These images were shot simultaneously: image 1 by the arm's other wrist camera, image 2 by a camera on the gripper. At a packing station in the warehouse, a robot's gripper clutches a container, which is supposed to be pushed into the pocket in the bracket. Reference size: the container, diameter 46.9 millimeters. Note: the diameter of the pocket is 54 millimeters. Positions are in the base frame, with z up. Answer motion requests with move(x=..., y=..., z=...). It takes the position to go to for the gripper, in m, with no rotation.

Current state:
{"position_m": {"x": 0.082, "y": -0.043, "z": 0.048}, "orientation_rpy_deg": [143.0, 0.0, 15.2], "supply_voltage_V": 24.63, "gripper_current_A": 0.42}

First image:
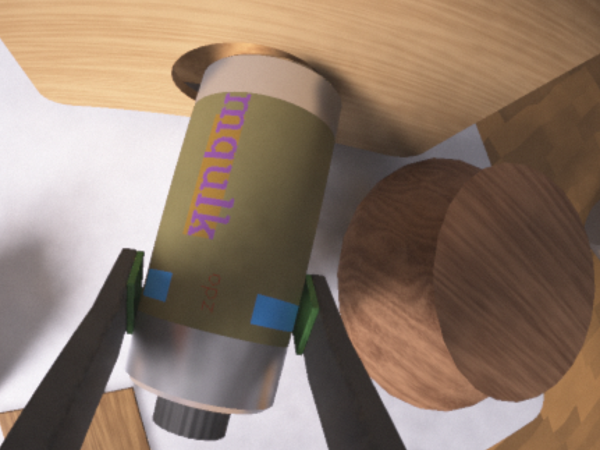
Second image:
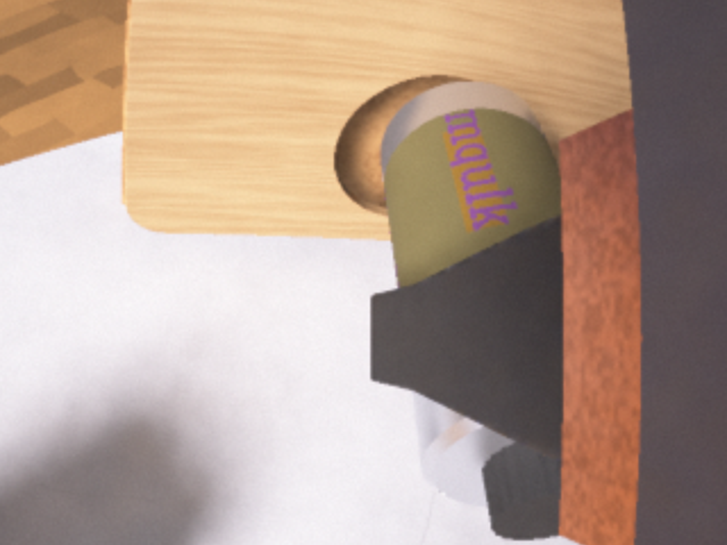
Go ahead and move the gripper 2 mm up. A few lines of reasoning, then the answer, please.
Now at {"x": 0.082, "y": -0.043, "z": 0.048}
Move by {"x": 0.000, "y": 0.000, "z": 0.002}
x: 0.082 + 0.000 = 0.082
y: -0.043 + 0.000 = -0.043
z: 0.048 + 0.002 = 0.050
Answer: move(x=0.082, y=-0.043, z=0.050)

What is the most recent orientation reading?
[143.0, 0.0, 15.2]
